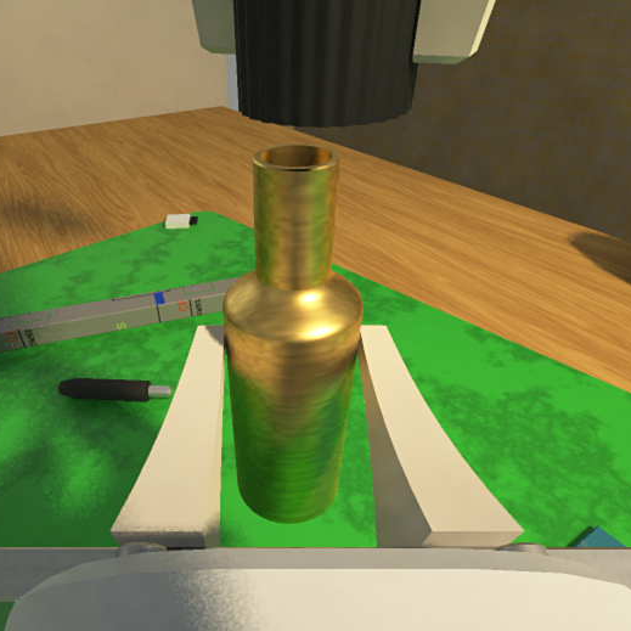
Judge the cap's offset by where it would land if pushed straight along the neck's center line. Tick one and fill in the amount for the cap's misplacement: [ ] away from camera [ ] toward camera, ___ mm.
Toward camera, 14 mm

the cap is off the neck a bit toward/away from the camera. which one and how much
toward, 14 mm

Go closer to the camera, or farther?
Farther.

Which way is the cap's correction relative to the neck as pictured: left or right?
Left

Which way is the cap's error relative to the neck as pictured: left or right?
Right
